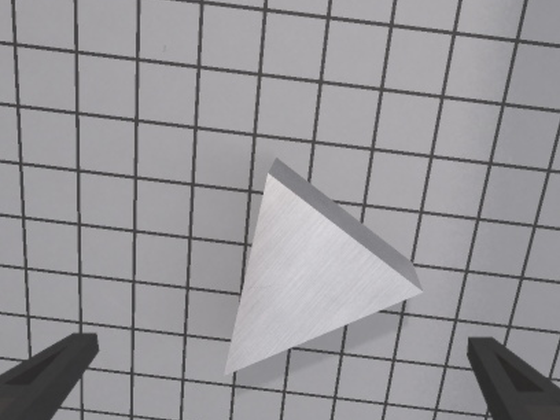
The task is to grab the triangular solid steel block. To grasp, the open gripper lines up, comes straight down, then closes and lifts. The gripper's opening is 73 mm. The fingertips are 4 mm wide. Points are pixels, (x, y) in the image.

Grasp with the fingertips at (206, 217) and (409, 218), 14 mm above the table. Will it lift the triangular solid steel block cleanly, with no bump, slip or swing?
No
